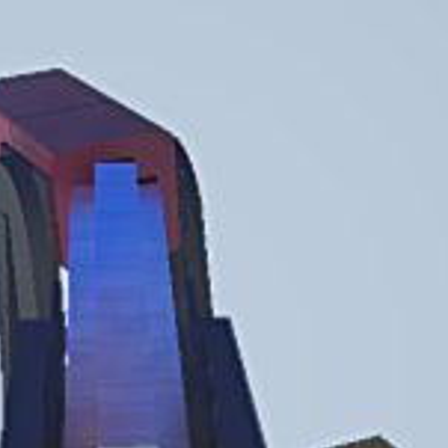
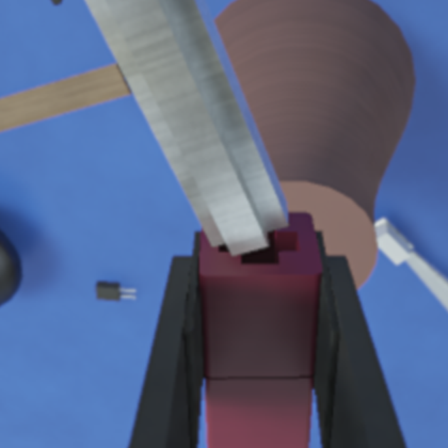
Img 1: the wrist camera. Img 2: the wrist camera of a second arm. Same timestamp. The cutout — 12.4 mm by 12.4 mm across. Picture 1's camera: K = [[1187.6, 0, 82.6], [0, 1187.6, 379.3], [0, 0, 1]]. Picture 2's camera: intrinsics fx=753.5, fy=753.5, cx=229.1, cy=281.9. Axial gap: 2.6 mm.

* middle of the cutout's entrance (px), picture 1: [118, 202]
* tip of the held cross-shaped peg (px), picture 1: [115, 203]
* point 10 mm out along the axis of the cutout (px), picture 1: [144, 223]
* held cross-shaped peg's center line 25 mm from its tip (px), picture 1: [119, 295]
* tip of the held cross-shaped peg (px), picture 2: [249, 224]
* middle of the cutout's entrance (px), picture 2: [258, 241]
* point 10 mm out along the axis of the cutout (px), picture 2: [259, 184]
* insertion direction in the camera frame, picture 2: [0.01, 0.82, 0.58]
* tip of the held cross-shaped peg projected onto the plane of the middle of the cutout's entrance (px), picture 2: [249, 239]
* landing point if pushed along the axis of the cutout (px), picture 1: [108, 198]
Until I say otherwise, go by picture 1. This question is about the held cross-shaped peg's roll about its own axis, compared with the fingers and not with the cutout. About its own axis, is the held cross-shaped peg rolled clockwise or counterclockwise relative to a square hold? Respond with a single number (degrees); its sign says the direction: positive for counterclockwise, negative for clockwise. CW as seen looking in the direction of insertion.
0
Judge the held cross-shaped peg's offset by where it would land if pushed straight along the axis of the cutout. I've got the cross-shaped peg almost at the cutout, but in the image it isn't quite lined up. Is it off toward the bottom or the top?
top
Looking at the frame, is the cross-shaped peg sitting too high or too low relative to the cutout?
Too high
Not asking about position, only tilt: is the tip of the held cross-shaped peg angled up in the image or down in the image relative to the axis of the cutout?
up
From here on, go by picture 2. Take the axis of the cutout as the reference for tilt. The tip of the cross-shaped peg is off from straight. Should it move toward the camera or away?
toward
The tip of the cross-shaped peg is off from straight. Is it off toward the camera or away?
away
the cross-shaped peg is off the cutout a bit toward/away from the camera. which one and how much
away, 0.8 mm
